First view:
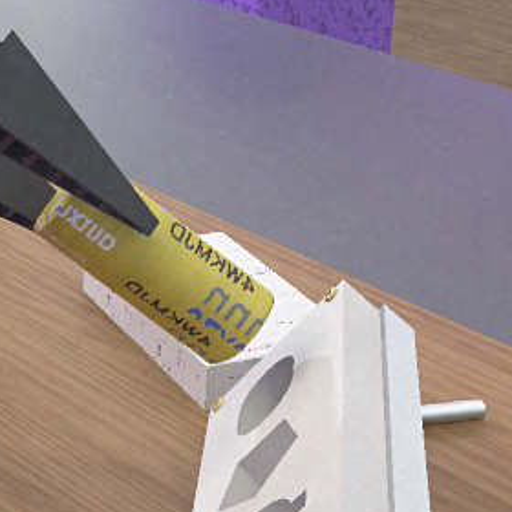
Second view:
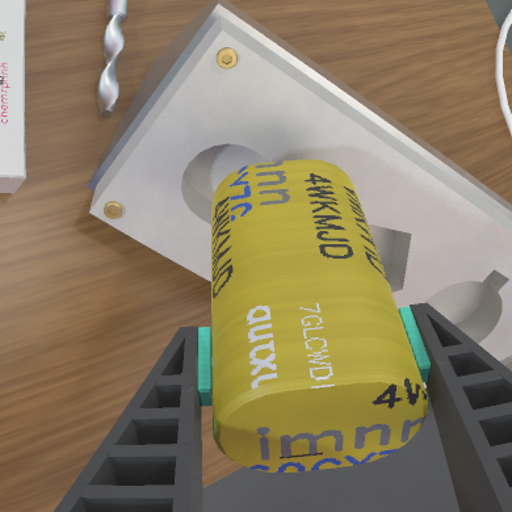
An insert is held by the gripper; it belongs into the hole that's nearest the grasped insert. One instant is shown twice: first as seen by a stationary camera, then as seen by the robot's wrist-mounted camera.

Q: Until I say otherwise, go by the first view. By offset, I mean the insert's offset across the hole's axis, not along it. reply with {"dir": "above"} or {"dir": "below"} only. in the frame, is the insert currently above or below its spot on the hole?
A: {"dir": "above"}

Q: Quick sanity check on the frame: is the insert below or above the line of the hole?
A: Above

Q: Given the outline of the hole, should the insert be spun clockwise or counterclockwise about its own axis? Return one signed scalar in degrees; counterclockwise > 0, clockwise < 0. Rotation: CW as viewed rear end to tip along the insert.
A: -40

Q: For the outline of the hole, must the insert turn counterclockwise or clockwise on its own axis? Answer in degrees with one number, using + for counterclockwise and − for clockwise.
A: -40

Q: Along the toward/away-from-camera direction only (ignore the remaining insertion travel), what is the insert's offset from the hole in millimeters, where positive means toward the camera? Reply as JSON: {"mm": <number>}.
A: {"mm": 6.7}

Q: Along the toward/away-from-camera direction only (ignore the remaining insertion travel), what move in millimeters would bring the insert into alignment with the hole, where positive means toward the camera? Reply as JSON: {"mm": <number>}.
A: {"mm": -6.7}

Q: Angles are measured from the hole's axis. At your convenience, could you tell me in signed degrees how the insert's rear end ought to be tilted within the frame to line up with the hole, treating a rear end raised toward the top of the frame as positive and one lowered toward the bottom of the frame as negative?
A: +3°
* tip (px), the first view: x=243, y=330
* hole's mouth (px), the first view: x=265, y=395
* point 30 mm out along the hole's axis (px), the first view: x=198, y=338
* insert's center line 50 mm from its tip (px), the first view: x=123, y=239
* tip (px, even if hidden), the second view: x=284, y=203
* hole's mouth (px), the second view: x=243, y=195
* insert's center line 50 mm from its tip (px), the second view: x=307, y=336
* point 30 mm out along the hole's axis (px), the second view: x=250, y=252
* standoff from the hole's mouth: 21.6 mm
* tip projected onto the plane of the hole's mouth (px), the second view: x=275, y=166
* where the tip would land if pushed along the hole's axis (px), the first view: x=291, y=372
